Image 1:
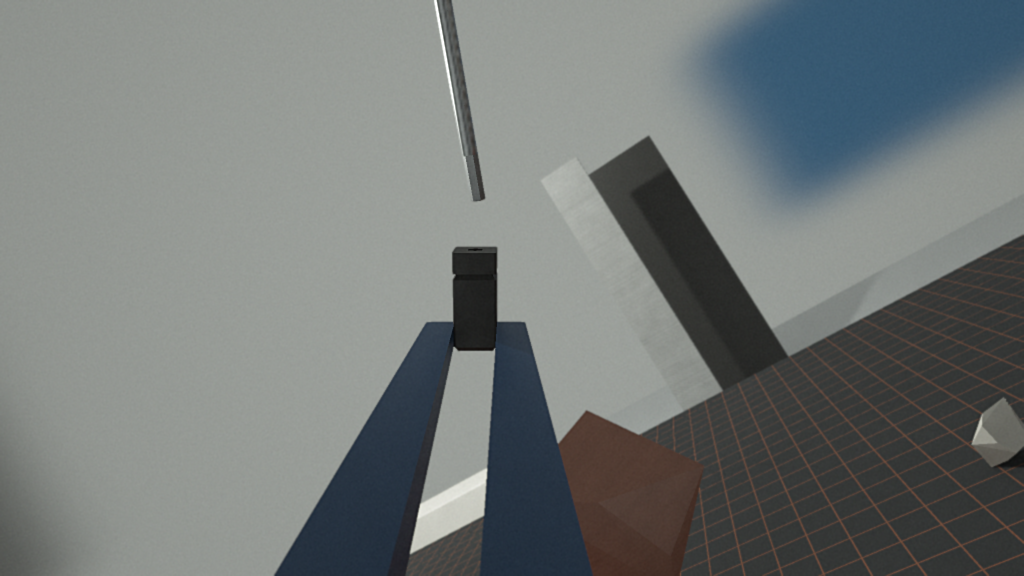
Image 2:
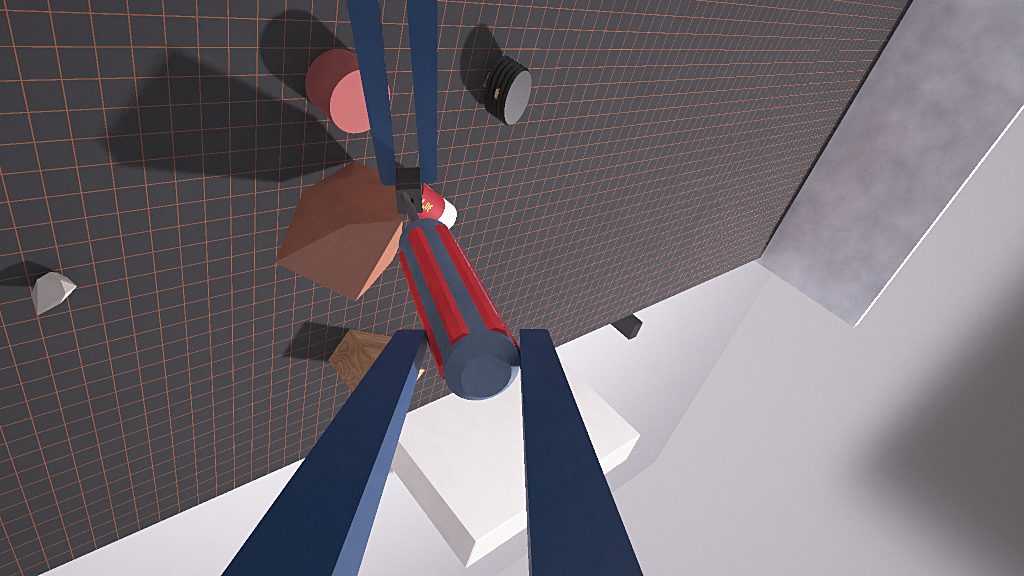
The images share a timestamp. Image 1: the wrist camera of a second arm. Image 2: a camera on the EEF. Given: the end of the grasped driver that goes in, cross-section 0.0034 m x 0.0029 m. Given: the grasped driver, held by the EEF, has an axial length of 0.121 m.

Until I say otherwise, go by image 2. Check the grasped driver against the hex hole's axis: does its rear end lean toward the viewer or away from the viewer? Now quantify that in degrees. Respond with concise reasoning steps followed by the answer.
Tip at [404, 196]
50 mm back along its center line: [428, 248]
If it were straight, that would be at [404, 262]
The difference has a component of 13.5 px toward the viewer
At about 2.73 px/mm, that's 13.5 / 2.73 = 4.9 mm
Its rear end leans asin(4.9 / 50) = 6° that way, so its tip points away from the viewer
Answer: Toward, 6°
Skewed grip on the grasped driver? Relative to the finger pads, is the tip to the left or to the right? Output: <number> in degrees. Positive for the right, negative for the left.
-17
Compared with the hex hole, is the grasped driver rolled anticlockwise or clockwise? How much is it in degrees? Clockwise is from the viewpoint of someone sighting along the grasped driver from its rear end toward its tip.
Hard to tell from this view: somewhere between 2° clockwise and 29° anticlockwise. I'd look again from closer, or from another side.
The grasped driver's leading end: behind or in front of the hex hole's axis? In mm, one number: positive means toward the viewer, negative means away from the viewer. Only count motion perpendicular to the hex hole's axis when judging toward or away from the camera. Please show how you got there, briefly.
Image 2: tip at [404, 196], hex hole at [409, 201]
Image 1: tip at [478, 200], hex hole at [475, 249]
Let g be the gap along the axis, d the offset away from image 2's camera, and s the offset to the right in image 2
s ≈ -1.9 mm
In image 2 it looks -2.0 mm out along the axis: 0.43 g + 0.9 d + 0.01 s = -2.0
In image 1 it looks 11.0 mm out along the axis: 0.99 g + 0.14 d + 0.02 s = 11.0
Solving: g = 12.3 mm, d = -8.1 mm
Answer: +8.1
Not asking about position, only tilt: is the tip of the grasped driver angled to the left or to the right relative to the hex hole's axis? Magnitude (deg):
Left, 9°
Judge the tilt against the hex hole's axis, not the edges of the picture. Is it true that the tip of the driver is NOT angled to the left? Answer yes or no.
no
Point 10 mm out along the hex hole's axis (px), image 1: [474, 207]
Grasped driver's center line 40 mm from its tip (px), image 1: [444, 7]
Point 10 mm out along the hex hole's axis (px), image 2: [409, 212]
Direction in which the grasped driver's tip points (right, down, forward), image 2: [-0.30, -0.45, 0.84]
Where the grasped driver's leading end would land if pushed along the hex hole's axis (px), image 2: [404, 183]
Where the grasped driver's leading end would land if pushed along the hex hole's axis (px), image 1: [478, 254]
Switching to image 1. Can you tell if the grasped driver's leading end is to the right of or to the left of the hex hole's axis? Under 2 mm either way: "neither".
neither
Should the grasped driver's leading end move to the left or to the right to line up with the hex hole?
Left
